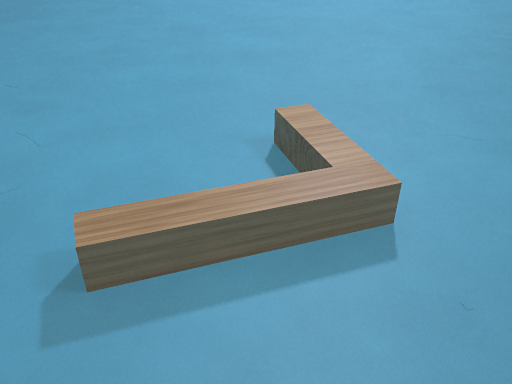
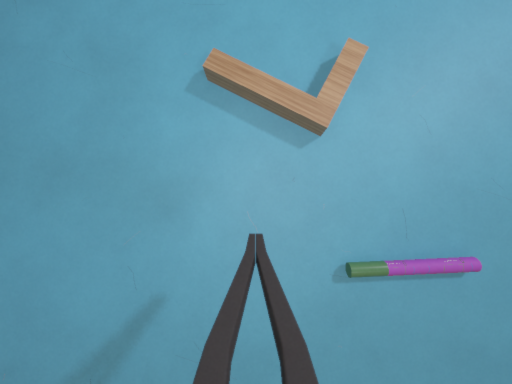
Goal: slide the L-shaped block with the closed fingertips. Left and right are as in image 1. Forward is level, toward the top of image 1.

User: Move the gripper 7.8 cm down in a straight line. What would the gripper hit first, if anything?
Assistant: Nothing
